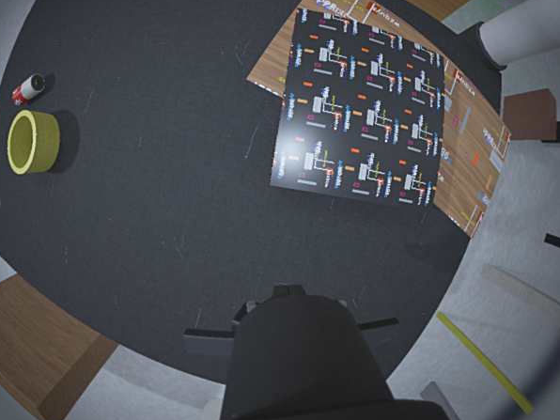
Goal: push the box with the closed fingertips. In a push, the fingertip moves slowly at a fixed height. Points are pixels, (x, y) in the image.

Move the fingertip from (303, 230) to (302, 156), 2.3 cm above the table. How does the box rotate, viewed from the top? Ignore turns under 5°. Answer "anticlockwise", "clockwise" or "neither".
clockwise
